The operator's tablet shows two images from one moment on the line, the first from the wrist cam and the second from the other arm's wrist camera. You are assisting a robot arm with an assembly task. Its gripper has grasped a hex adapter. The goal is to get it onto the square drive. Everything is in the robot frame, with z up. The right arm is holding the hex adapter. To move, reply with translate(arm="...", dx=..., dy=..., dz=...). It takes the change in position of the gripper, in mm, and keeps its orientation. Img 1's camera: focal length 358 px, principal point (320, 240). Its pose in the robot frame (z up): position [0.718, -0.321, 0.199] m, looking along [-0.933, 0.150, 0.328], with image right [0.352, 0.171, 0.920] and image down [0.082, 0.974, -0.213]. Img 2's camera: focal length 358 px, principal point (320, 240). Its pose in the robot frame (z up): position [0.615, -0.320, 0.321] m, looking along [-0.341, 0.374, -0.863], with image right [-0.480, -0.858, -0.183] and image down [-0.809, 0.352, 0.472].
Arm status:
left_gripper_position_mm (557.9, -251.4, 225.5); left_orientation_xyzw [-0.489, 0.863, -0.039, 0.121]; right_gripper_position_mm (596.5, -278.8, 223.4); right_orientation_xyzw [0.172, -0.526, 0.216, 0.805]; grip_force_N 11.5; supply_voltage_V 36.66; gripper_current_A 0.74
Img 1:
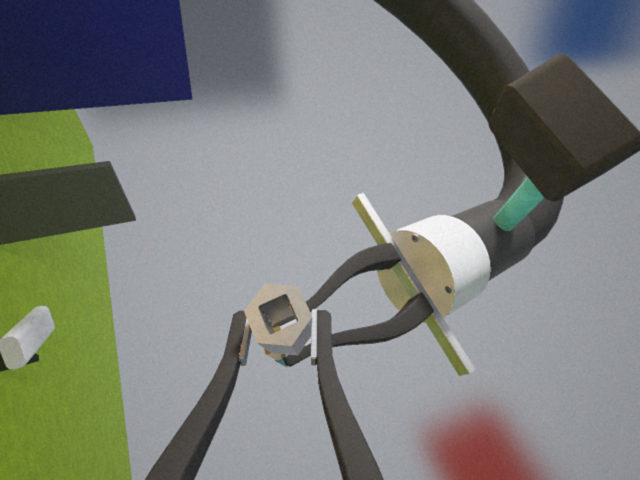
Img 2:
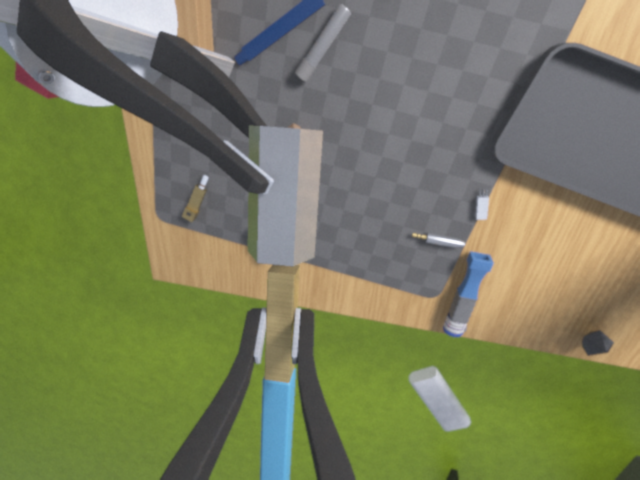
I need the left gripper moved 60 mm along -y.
translate(arm="left", dx=0.0, dy=-60.0, dz=0.0)
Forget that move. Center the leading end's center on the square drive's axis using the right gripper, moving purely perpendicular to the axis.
translate(arm="right", dx=-1.1, dy=1.3, dz=-7.2)
